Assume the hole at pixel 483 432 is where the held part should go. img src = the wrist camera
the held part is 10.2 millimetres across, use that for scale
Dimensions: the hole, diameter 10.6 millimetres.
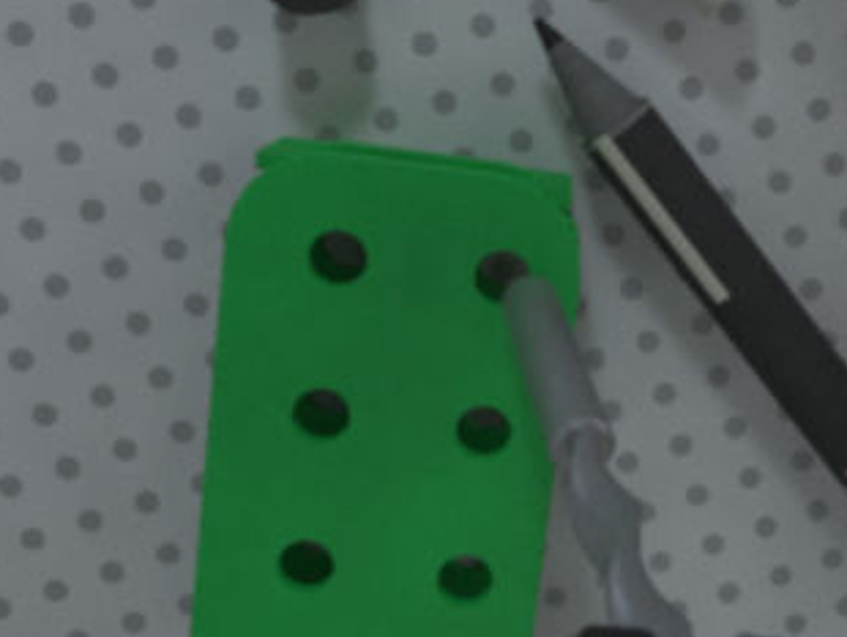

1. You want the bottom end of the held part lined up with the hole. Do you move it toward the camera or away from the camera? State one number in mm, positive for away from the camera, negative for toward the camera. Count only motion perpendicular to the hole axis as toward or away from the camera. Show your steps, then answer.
Leading end at (528, 298), hole at (483, 432)
Gap along the axis ≈ 2.5 mm
Pushed straight in, it lands at (528, 295)
Its miss has a component of 142.0 px toward the camera
Scale that way ≈ 5.17 px/mm
Offset = 142.0 / 5.17 = 27.5 mm
So: +27.5

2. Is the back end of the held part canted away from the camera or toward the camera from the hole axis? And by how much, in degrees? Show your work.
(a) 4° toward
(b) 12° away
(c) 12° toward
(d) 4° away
Leading end at (528, 298)
50 mm back along its center line: (583, 447)
If it were straight, that would be at (521, 378)
The difference has a component of 67.0 px away from the camera
At about 6.45 px/mm, that's 67.0 / 6.45 = 10.4 mm
Its back end leans asin(10.4 / 50) = 12° that way, so its leading end points toward the camera
So: b

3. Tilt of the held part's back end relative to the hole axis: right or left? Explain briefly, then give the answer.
Leading end at (528, 298)
50 mm back along its center line: (583, 447)
If it were straight, that would be at (521, 378)
The difference has a component of 71.9 px right
At about 6.74 px/mm, that's 71.9 / 6.74 = 10.7 mm
Its back end leans asin(10.7 / 50) = 12° that way, so its leading end points left
So: Right

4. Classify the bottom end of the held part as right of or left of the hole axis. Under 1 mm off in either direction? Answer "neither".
Right

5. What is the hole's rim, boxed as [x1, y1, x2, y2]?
[454, 405, 511, 459]

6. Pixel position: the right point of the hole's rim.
(511, 436)

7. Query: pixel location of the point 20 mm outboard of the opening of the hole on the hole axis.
(477, 471)

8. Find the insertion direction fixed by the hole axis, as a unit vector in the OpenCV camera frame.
[-0.11, -0.19, 0.98]

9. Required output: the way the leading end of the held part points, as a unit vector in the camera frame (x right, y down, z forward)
[-0.28, -0.41, 0.87]

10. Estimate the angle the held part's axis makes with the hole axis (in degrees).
17°

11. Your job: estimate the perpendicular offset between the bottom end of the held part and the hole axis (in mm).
27.9 mm
